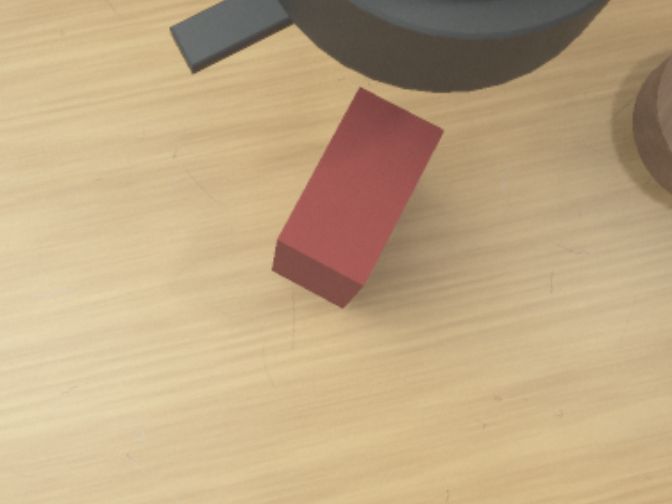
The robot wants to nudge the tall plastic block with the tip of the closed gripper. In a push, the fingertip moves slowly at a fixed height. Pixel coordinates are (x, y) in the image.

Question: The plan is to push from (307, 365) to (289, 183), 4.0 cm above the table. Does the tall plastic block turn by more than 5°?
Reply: Yes.
